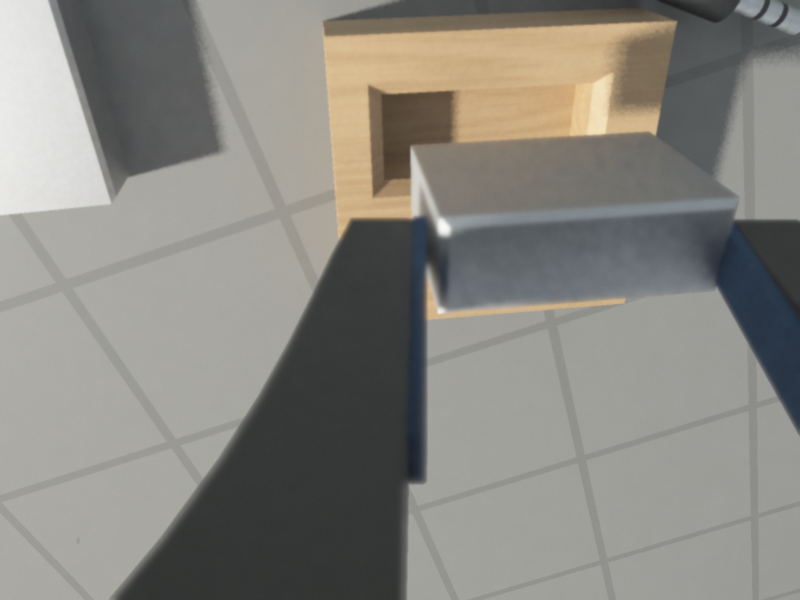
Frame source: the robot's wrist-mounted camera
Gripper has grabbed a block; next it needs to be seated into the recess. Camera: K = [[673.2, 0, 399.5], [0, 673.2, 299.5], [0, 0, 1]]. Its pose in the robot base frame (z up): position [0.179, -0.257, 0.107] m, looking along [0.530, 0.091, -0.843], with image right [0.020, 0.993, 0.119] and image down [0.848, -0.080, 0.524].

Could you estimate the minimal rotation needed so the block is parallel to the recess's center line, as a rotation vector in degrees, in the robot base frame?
[0, 0, 0]
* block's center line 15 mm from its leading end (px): (566, 230)
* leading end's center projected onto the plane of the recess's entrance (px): (490, 129)
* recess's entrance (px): (489, 136)
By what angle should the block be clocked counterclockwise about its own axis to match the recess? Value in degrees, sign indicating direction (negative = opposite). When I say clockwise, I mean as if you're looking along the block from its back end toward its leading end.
0
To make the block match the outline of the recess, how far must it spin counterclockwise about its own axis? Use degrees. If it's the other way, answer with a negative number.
0
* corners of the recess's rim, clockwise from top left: (382, 97), (598, 86), (587, 172), (385, 185)
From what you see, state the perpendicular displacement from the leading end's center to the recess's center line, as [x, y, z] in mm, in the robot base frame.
[1.2, 0.0, 0.0]
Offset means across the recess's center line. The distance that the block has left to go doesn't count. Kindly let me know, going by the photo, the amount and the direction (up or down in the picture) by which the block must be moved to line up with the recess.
Down, 1.2 mm
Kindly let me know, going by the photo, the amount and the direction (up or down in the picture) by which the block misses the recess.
Up, 1.2 mm
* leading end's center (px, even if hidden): (526, 177)
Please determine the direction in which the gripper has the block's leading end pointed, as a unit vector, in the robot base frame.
[0.00, 0.00, -1.00]
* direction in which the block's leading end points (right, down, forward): [-0.12, -0.52, 0.84]
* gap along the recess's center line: 19.2 mm
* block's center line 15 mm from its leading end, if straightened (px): (566, 230)
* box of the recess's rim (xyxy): [382, 86, 598, 185]
